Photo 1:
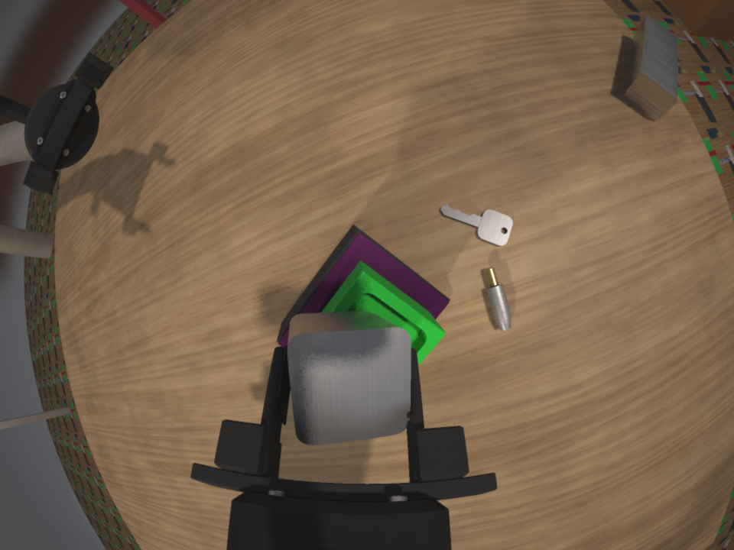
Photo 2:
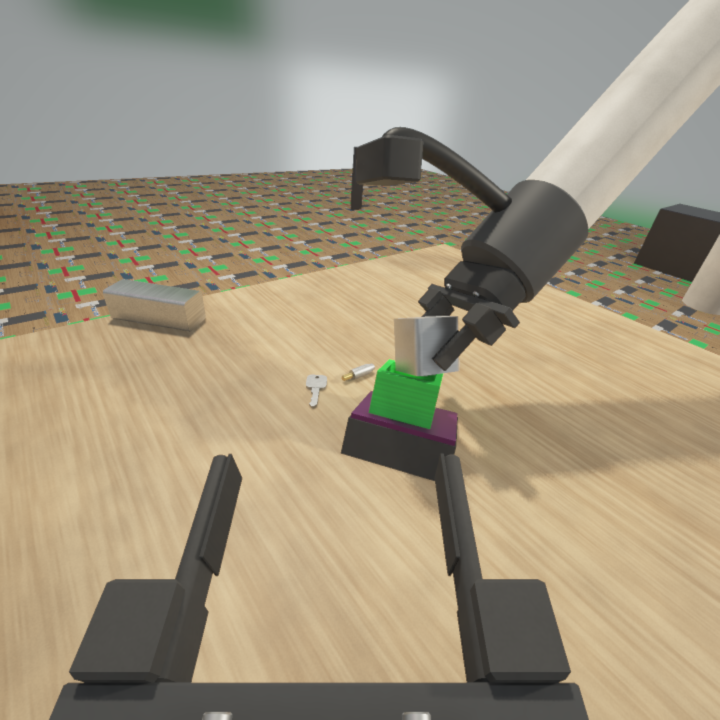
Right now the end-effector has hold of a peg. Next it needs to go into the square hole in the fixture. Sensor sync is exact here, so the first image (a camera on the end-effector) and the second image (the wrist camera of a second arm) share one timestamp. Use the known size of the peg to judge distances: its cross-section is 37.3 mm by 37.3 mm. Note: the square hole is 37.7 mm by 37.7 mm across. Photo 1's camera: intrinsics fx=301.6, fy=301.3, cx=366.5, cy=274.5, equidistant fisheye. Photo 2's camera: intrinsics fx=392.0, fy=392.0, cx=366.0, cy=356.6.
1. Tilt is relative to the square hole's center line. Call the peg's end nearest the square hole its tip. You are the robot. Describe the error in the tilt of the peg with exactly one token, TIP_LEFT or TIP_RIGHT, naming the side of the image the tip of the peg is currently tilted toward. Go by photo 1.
TIP_LEFT

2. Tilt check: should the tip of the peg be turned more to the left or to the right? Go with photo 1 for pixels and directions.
right

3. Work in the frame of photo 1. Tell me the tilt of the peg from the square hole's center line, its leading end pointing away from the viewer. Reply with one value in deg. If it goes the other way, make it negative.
9.7

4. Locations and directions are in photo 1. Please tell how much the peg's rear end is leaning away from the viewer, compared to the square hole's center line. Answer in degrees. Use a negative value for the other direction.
-9.7

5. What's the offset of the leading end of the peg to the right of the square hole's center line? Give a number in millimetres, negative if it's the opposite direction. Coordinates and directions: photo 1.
-16.6

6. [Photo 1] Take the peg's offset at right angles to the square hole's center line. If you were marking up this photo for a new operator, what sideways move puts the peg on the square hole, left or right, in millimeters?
Right, 16.6 mm

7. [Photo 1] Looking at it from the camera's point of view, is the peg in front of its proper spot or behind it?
behind

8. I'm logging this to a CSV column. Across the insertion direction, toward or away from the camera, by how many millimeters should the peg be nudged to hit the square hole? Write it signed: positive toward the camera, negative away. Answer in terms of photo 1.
1.5
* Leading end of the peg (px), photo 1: (335, 355)
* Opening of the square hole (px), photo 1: (373, 345)
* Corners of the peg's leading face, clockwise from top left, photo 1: (288, 314), (376, 309), (378, 390), (295, 397)
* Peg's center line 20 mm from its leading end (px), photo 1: (342, 369)
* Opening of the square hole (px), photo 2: (412, 371)
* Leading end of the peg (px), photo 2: (426, 370)
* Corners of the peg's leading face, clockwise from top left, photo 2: (393, 369), (433, 365), (462, 370), (418, 376)
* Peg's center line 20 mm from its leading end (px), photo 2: (425, 343)
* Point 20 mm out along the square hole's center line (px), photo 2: (417, 347)
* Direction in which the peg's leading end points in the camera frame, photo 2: [0.05, 0.99, 0.12]
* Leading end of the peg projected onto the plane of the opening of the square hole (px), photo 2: (424, 378)
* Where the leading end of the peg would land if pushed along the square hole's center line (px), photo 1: (335, 349)

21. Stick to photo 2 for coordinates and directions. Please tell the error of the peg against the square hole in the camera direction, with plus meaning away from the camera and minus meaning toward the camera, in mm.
-13.0 mm

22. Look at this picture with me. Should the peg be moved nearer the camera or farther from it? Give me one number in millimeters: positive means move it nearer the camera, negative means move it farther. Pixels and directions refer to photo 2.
-13.0 mm
